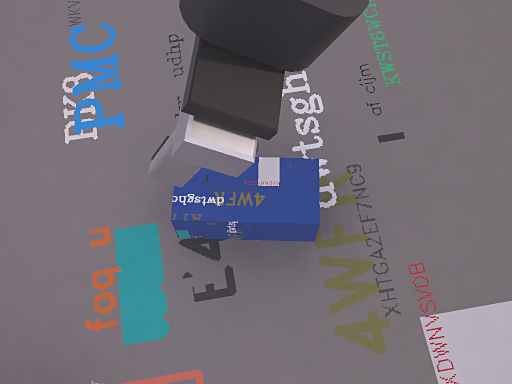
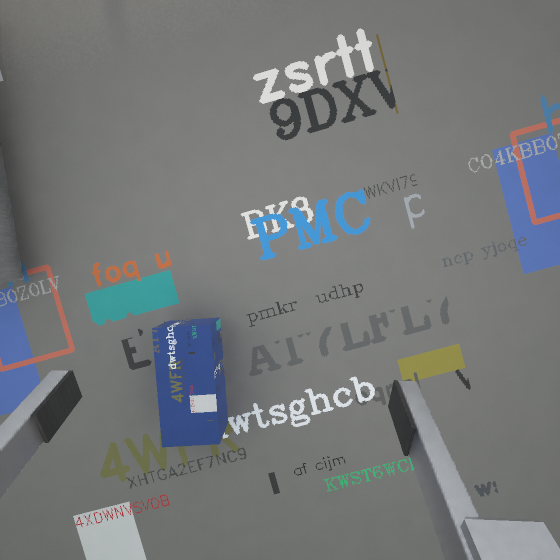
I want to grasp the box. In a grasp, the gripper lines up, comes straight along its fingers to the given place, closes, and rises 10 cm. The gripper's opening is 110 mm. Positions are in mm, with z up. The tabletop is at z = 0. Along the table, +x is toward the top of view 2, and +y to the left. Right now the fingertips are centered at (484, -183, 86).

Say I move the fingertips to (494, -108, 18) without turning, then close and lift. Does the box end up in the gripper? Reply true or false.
false

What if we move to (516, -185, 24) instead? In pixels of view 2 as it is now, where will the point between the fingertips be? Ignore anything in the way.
(256, 285)

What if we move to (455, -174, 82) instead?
(210, 460)

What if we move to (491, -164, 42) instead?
(209, 339)

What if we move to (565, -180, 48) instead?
(239, 181)
